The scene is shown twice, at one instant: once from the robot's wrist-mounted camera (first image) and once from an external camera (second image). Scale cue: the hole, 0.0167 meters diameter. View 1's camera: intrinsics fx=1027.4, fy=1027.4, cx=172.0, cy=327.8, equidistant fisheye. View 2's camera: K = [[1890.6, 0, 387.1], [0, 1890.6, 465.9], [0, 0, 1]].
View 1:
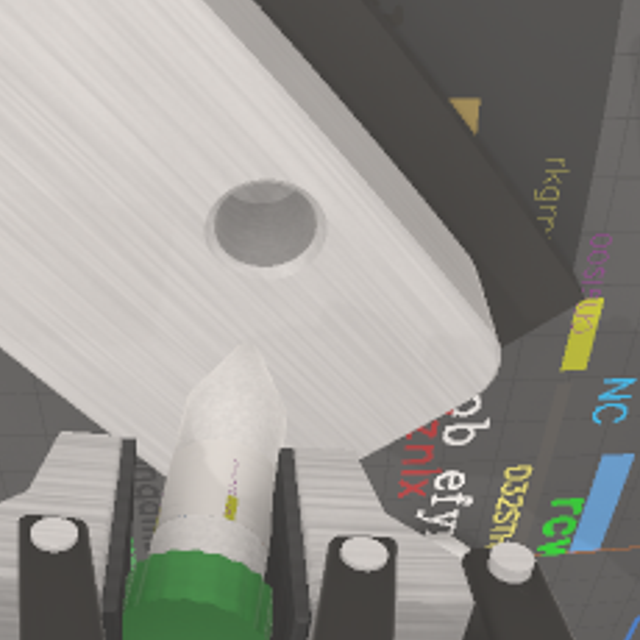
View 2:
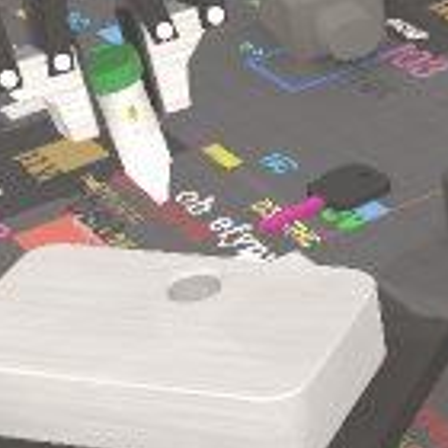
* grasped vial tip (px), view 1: (247, 352)
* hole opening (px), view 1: (266, 231)
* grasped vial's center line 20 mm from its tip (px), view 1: (227, 459)
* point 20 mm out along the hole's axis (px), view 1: (271, 310)
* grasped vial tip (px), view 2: (161, 199)
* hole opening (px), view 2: (193, 284)
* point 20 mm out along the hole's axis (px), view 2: (180, 226)
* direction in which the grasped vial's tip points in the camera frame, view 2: [0.25, 0.74, 0.63]
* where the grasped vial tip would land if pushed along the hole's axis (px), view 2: (181, 288)
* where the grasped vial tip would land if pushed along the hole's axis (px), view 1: (243, 227)
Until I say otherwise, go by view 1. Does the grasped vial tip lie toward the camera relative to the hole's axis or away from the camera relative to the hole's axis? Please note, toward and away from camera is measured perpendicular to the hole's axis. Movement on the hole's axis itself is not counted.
toward
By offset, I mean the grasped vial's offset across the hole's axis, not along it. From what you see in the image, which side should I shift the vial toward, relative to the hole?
The right
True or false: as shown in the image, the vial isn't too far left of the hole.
False
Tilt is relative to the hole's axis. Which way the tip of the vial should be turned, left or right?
It should be turned to the left.
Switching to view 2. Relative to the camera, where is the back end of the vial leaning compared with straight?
Toward the camera
